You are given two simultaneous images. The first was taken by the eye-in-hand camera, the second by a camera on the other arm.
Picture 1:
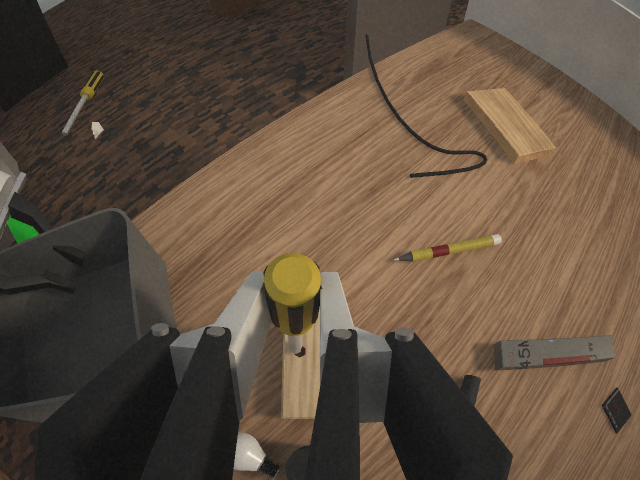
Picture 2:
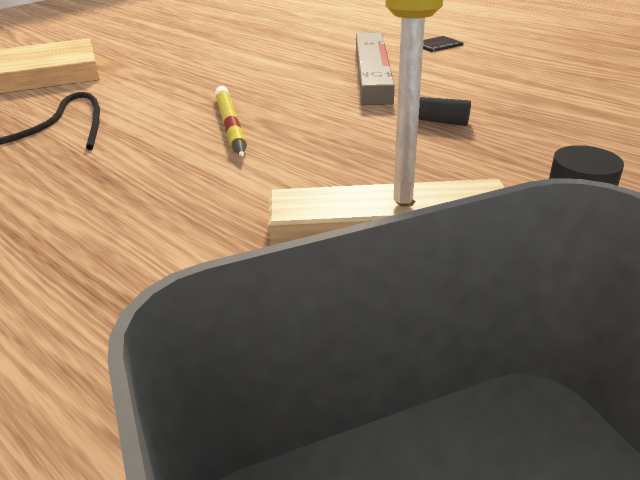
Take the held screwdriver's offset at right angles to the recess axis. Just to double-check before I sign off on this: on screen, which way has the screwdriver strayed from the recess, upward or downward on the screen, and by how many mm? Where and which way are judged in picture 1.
Upward, 1.5 mm

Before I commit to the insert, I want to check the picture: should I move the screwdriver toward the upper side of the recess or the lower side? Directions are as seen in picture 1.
Move it toward the lower side in the picture.

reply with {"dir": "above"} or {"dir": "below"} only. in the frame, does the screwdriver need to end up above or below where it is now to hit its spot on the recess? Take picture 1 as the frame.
{"dir": "below"}

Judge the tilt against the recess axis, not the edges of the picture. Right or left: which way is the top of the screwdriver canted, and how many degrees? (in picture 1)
Right, 3 degrees

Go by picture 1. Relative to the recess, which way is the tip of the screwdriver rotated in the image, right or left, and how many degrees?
Left, 3 degrees

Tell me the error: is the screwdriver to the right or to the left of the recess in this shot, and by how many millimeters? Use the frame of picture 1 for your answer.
To the left, 2.4 millimeters

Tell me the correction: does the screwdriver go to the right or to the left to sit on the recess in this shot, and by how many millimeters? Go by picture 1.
To the right, 2.4 millimeters

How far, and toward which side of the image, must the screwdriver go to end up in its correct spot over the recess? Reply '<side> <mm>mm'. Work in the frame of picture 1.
right 2.4mm
